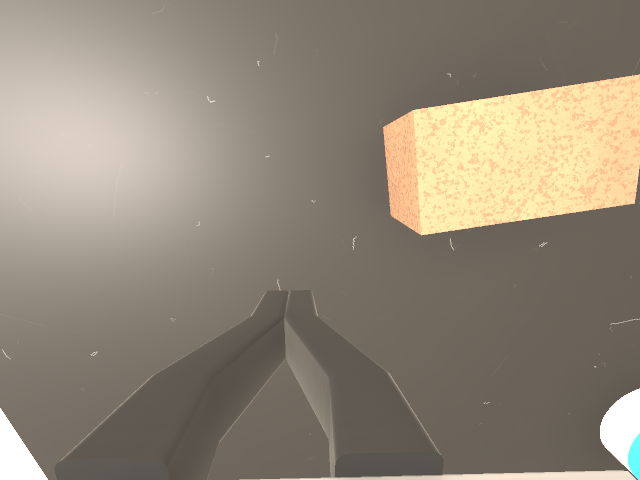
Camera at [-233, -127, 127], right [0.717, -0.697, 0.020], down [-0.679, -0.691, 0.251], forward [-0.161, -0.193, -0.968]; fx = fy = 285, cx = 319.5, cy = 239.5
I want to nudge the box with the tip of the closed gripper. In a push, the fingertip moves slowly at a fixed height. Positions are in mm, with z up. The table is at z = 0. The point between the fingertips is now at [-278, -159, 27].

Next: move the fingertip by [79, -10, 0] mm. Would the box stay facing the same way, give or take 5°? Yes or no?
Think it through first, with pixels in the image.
The push goes from [289, 311] to [468, 183].
In the image, it goes mostly right.
The center of mass is at [492, 160]. Projected to the push's height, it's at [507, 159].
The push's line passes through the center of mass.
Pushing right, through the center of mass, slides it with almost no turn.
Answer: Yes

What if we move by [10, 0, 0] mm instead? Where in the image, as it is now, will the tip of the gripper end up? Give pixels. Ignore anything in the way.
[307, 295]

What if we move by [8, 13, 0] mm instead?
[279, 274]

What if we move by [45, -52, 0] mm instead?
[464, 321]

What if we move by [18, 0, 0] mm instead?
[323, 280]
